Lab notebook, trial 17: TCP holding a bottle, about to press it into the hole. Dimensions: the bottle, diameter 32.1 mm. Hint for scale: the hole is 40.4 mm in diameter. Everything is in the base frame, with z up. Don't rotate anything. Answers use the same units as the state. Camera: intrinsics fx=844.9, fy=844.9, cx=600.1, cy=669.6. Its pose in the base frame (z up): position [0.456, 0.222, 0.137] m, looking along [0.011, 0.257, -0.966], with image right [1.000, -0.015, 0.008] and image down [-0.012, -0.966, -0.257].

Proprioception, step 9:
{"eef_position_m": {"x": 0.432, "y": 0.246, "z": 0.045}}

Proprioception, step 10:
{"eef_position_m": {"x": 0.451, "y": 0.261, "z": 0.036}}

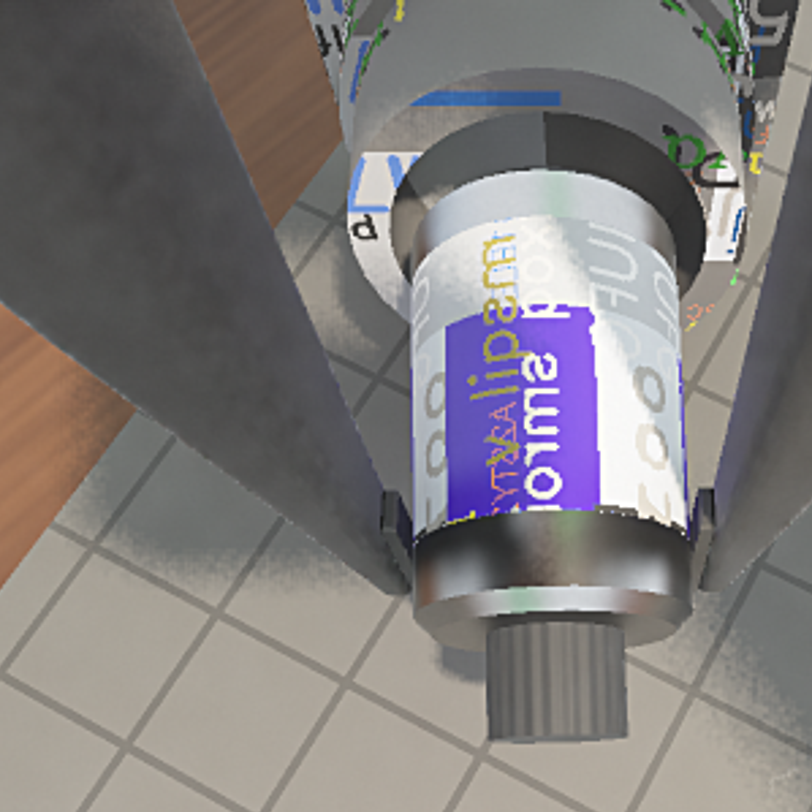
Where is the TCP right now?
{"x": 0.451, "y": 0.261, "z": 0.036}

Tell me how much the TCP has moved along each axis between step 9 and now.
{"x": 0.019, "y": 0.015, "z": -0.009}
